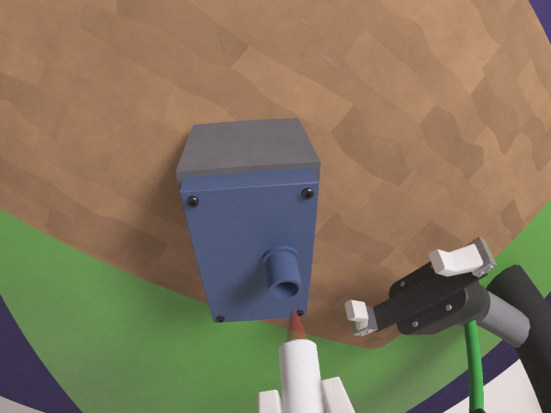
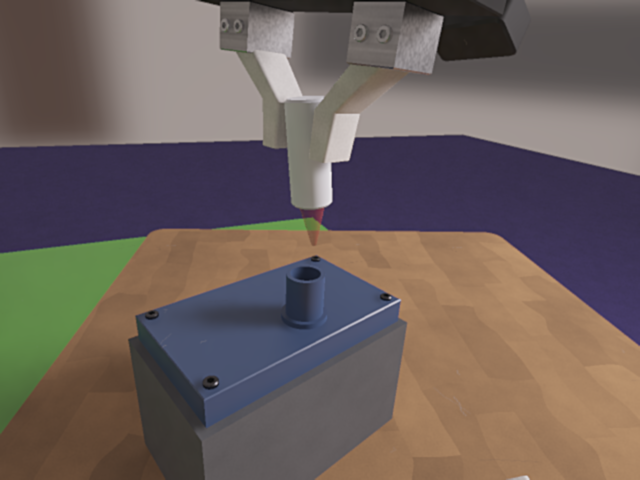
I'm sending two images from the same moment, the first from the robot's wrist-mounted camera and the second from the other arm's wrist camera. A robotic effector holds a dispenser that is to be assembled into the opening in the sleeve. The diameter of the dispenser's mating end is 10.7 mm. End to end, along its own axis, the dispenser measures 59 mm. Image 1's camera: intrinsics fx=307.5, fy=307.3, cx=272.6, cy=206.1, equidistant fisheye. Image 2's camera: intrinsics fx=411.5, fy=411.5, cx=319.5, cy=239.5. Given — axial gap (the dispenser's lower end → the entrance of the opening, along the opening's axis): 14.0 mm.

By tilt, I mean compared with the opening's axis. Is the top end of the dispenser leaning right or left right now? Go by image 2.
Left
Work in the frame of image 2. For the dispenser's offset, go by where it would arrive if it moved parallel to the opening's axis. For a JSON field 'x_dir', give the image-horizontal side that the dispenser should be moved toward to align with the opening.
left
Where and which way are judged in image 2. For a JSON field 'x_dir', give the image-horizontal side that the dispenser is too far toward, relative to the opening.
right
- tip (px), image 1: (293, 310)
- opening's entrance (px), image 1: (285, 290)
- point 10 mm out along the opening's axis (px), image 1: (287, 306)
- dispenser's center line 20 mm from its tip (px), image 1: (297, 348)
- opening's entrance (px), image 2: (305, 273)
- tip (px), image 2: (313, 244)
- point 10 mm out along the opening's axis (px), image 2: (306, 252)
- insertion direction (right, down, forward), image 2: [-0.05, 0.92, 0.39]
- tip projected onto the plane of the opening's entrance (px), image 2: (312, 273)
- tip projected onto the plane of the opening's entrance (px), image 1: (289, 287)
